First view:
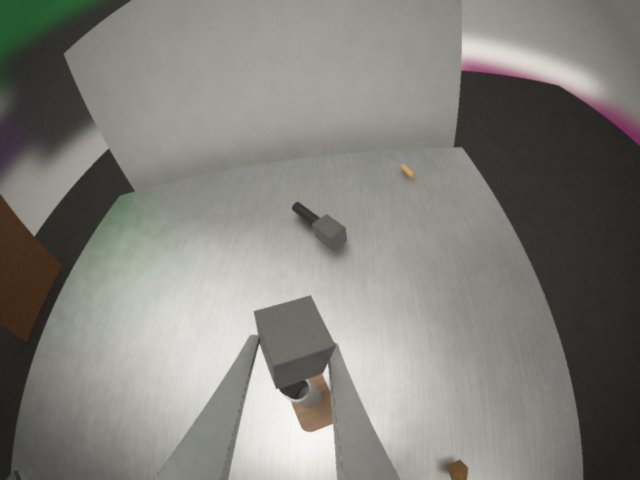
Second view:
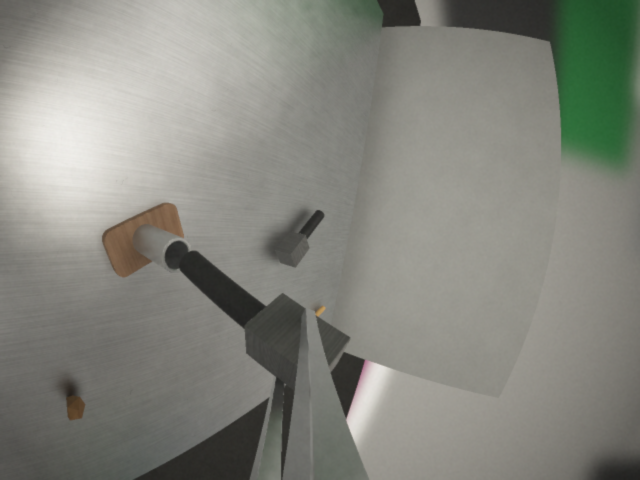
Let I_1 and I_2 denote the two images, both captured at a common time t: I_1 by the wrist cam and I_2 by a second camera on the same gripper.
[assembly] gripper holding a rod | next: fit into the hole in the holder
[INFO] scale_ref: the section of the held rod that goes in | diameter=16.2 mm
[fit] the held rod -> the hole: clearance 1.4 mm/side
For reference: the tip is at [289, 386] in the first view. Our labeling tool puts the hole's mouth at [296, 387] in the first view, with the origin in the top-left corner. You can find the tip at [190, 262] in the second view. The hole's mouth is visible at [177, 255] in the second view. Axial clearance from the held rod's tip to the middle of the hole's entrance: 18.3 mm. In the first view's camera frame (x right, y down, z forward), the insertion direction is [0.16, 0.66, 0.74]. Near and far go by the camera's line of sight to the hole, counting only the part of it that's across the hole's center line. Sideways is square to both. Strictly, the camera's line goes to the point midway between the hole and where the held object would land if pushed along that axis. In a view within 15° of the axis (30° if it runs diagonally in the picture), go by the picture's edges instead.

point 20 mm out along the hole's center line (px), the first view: [289, 382]
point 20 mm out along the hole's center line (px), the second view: [194, 263]
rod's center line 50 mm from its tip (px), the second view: [248, 311]
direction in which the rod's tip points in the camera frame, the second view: [-0.82, -0.46, 0.35]
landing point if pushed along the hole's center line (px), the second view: [175, 254]
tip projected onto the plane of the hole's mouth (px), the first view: [295, 390]
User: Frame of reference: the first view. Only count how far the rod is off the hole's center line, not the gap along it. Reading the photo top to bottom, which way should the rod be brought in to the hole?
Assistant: Toward the top
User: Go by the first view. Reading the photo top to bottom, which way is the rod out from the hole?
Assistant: Toward the bottom
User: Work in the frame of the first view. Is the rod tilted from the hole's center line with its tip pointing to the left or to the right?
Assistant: left
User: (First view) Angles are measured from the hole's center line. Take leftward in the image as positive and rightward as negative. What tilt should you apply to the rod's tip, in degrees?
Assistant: -16°
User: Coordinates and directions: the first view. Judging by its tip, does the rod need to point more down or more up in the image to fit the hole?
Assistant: up
